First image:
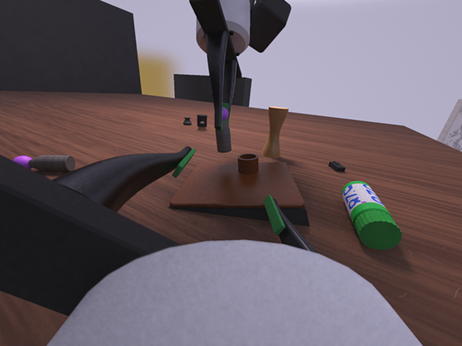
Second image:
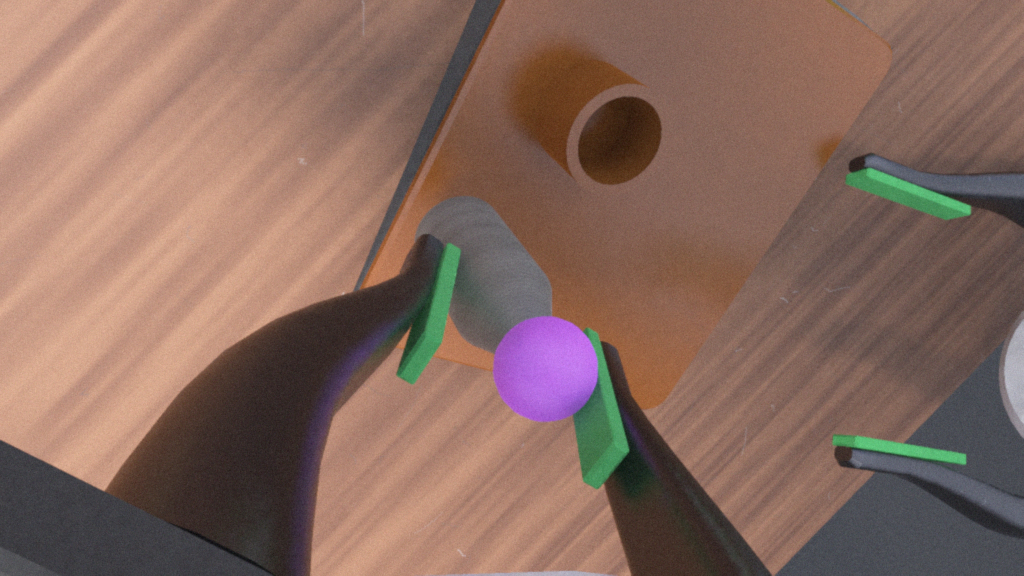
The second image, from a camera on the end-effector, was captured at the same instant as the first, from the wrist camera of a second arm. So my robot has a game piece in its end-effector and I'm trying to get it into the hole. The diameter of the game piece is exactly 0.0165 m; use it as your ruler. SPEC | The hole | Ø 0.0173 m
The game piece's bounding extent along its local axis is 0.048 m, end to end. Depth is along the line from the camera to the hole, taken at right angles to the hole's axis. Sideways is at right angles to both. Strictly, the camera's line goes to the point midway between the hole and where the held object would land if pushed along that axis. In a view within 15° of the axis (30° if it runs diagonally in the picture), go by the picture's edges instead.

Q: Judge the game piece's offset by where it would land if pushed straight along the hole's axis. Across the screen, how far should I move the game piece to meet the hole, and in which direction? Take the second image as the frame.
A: 33.5 mm to the right
